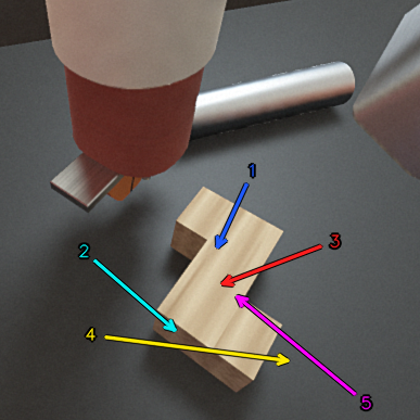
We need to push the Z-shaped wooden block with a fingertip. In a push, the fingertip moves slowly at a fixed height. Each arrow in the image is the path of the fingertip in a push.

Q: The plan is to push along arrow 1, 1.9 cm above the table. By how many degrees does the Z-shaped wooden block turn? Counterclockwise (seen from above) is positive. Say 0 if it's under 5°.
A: 10
